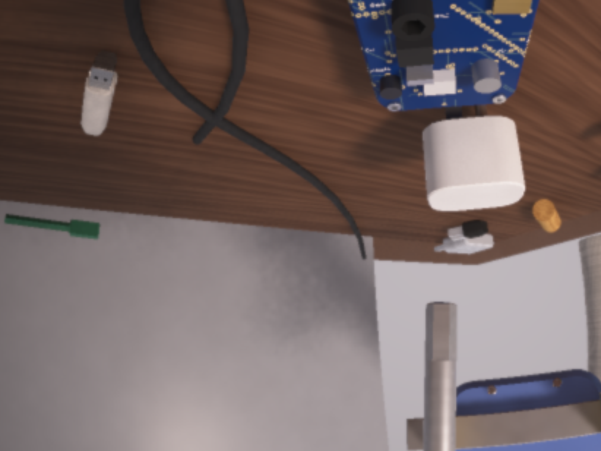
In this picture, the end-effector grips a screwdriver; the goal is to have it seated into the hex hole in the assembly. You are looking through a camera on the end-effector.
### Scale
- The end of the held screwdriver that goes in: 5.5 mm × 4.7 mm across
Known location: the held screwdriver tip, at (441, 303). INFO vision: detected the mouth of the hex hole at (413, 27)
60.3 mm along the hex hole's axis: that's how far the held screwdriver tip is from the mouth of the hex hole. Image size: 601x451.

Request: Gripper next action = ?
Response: Tilt the screwdriver's tail end 5.9° right and 3.1° away from the camera, pivoting on its leading end. Move the screwdriver 1.5 mm left. Then guide it straight in.
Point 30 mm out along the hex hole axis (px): (421, 144)
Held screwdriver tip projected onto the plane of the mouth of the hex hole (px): (419, 27)
